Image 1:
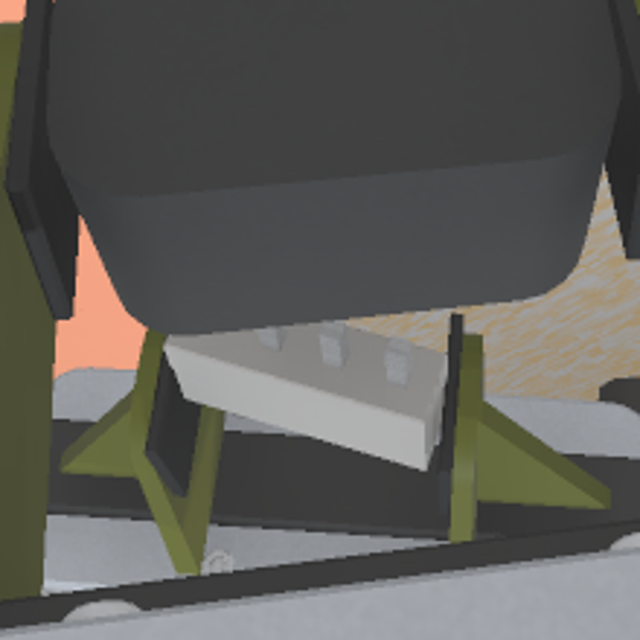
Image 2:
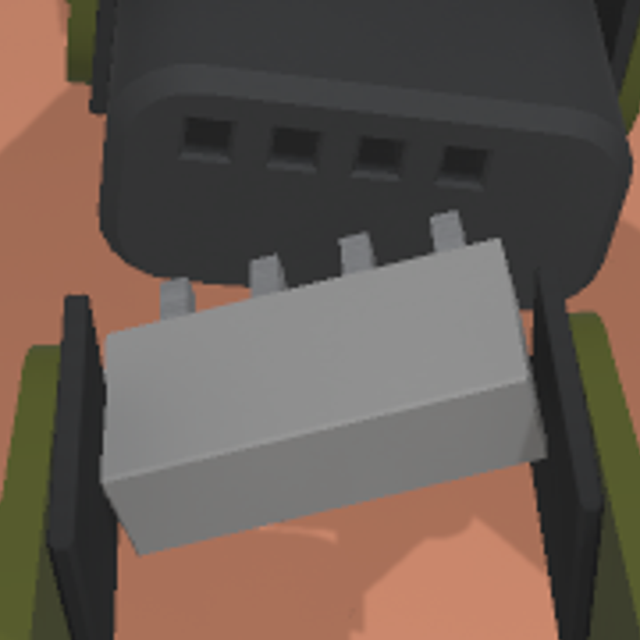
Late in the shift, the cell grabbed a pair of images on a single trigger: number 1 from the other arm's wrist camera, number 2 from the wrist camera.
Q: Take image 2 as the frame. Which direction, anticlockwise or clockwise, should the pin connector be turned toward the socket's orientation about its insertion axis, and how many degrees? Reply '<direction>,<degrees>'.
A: clockwise,24
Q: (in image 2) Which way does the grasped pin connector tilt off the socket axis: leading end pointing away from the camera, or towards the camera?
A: Away
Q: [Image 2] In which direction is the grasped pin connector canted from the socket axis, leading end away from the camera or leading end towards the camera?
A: Away
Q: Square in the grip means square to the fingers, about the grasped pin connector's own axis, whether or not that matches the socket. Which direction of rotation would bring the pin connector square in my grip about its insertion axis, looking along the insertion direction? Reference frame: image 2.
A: Clockwise
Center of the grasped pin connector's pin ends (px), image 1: (299, 318)
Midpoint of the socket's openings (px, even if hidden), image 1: (317, 266)
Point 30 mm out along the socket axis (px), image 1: (329, 360)
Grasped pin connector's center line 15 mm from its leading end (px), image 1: (309, 369)
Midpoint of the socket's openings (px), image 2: (337, 154)
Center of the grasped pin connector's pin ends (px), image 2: (312, 257)
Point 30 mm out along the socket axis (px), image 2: (351, 384)
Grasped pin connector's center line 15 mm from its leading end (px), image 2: (320, 372)
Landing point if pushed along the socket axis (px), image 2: (308, 151)
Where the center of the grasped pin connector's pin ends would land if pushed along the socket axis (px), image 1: (291, 268)
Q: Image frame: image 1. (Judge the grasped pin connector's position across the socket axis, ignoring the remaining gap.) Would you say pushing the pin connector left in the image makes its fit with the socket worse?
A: Yes
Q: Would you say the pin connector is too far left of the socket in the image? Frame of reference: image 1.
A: Yes
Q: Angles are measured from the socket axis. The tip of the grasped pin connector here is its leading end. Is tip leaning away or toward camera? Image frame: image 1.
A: away
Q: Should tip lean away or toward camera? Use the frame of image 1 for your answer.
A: toward
